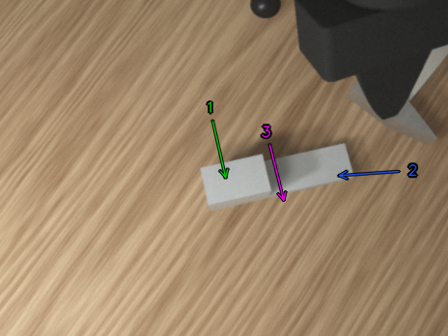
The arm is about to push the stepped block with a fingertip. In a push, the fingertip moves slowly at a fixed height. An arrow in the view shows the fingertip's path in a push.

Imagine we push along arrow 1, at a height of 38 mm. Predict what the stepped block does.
It slides, and turns counterclockwise by about 10° (seen from above).

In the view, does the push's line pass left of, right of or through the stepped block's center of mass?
Left of it

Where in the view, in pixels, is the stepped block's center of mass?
[257, 179]

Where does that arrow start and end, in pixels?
From [212, 120] to [225, 177]
